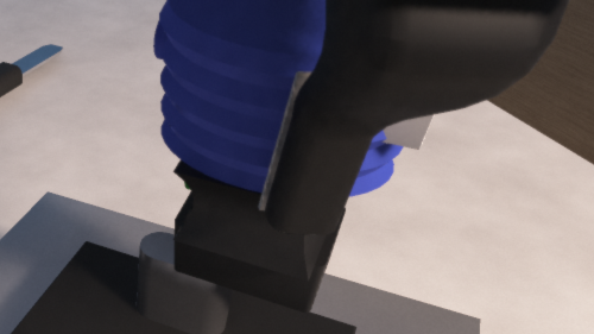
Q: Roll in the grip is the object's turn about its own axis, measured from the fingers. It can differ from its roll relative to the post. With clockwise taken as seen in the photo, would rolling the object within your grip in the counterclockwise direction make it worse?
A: No
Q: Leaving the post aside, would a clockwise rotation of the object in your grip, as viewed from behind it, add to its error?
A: Yes
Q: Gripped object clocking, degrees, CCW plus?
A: -26.6°
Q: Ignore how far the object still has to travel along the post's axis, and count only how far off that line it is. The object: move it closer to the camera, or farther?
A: Farther
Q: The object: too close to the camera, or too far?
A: Too close
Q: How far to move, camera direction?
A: 2 mm away from the camera.
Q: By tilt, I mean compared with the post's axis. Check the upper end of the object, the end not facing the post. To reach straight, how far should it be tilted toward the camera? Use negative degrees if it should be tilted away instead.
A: -10.1°
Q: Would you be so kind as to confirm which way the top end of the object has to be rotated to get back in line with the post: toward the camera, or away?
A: Away
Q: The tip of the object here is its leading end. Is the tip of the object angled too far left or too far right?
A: Too far right
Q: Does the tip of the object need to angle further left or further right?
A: Further left
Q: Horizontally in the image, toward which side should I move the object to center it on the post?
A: The left.
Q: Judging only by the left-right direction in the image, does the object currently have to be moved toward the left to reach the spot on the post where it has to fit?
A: Yes
